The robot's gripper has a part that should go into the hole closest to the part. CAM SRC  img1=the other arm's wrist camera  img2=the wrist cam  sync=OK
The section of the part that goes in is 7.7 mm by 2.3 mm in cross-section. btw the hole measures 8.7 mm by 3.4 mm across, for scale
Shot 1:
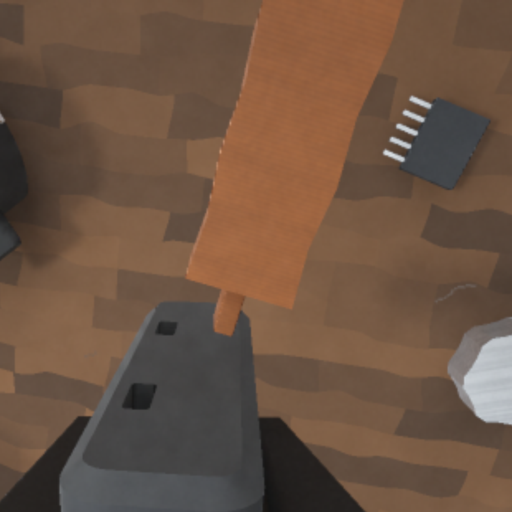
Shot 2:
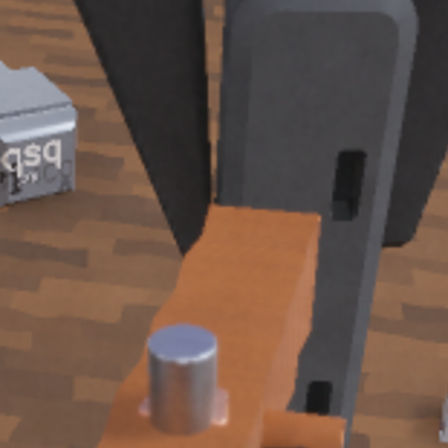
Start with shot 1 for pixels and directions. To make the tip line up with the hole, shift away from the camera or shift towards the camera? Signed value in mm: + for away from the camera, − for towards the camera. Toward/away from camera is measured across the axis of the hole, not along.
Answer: -3.1
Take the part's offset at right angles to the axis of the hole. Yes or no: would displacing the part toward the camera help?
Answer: Yes
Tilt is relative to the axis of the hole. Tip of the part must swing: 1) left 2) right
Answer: 2
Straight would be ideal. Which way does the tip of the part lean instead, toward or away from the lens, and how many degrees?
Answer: Away from the lens, 2°
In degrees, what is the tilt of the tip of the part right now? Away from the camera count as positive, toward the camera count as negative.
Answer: +2°
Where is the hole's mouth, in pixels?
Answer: (140, 395)
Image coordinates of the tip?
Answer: (222, 325)
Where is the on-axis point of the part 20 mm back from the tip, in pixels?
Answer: (279, 148)
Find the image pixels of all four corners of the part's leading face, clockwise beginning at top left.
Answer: (213, 314), (231, 319), (232, 337), (213, 331)
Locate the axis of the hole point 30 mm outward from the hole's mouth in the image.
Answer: (139, 120)
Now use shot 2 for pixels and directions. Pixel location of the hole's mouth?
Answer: (347, 186)
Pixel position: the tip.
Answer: (269, 248)
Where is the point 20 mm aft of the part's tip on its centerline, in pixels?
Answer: (237, 335)
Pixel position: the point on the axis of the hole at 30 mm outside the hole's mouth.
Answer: (389, 317)
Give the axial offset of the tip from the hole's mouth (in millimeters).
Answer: 8.3
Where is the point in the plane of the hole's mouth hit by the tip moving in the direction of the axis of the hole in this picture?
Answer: (264, 215)
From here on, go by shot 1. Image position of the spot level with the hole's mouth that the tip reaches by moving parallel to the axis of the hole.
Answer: (218, 389)
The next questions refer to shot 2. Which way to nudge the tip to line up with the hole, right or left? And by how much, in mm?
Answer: 10.3 mm right
